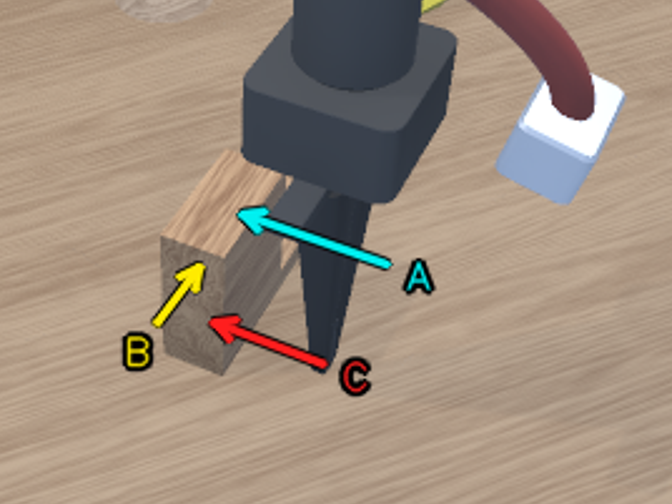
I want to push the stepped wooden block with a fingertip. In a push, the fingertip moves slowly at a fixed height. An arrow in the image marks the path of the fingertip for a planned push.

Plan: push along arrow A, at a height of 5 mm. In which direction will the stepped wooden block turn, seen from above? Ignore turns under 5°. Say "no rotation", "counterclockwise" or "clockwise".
counterclockwise
